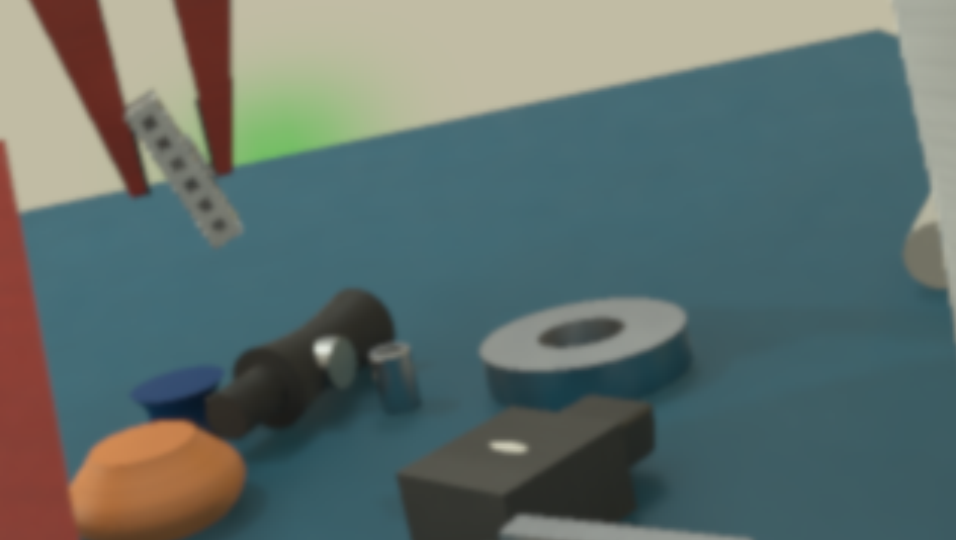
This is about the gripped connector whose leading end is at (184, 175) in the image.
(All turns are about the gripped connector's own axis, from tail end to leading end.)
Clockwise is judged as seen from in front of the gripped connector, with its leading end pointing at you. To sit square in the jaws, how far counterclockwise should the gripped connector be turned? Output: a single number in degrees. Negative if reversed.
-20
